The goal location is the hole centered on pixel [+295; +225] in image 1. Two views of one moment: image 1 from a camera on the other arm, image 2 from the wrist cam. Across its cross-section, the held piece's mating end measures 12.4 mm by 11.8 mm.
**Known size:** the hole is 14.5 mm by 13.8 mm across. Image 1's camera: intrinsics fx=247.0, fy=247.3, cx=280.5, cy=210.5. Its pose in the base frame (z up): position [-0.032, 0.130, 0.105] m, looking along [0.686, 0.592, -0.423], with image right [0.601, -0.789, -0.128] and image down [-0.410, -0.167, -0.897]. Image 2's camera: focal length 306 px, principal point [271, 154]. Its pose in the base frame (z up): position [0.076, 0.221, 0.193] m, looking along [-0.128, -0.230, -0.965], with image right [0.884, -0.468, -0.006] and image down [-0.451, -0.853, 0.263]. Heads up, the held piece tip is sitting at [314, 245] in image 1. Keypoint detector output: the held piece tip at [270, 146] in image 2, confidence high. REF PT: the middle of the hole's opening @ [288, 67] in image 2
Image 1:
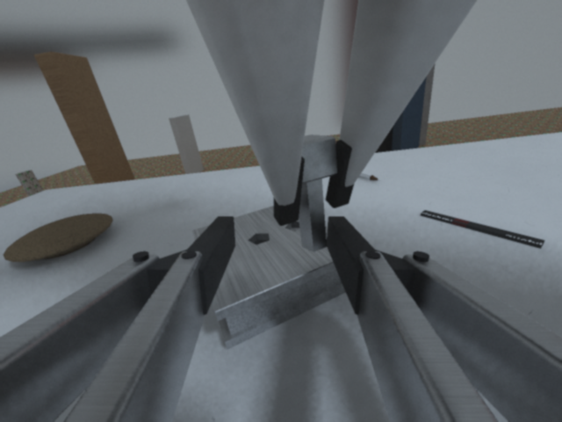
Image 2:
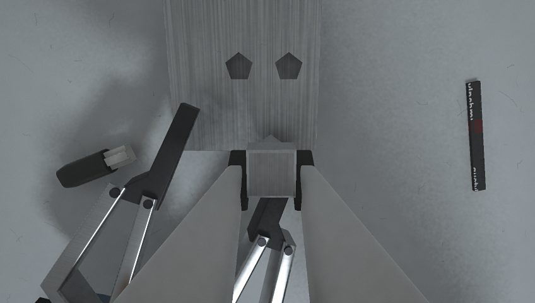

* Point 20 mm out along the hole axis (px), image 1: [292, 198]
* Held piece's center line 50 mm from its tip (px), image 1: [305, 144]
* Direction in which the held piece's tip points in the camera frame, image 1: [0.13, 0.91, 0.38]
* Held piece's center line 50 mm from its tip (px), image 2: [271, 172]
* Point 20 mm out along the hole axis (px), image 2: [290, 66]
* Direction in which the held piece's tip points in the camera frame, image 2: [-0.01, -0.22, 0.97]
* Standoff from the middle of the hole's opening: 10.1 mm
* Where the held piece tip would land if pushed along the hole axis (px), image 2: [270, 142]
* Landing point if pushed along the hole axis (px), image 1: [316, 261]
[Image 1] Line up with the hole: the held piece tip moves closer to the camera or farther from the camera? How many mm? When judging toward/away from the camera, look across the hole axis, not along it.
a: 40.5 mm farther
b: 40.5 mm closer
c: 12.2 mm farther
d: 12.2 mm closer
a
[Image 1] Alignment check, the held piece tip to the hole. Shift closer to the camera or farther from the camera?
Farther
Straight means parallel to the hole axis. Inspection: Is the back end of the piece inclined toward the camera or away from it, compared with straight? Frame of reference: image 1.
The back end is inclined 2.4° away from the camera.
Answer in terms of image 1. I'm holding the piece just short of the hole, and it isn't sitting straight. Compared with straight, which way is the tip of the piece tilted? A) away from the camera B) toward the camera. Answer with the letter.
B
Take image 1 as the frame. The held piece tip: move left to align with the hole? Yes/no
Yes
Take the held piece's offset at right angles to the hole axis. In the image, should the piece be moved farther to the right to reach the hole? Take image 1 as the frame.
No
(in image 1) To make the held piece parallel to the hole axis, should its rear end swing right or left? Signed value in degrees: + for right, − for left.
0.4
